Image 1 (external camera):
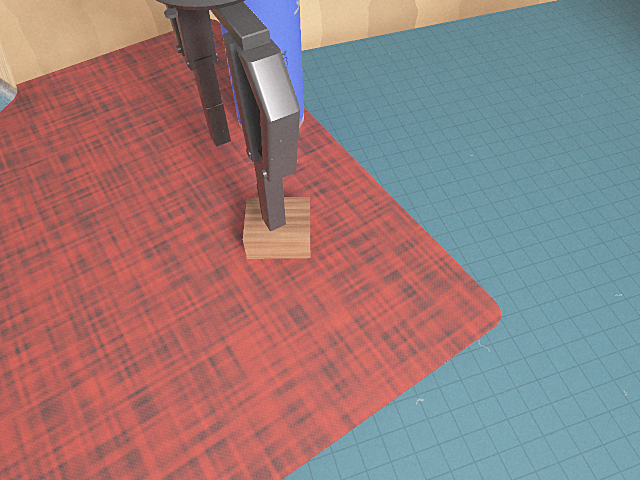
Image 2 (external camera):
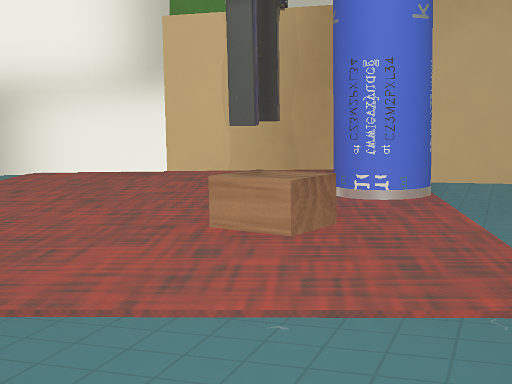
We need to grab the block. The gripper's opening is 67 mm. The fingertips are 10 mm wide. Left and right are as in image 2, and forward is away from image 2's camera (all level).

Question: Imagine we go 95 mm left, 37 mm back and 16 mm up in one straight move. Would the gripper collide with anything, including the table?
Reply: No.
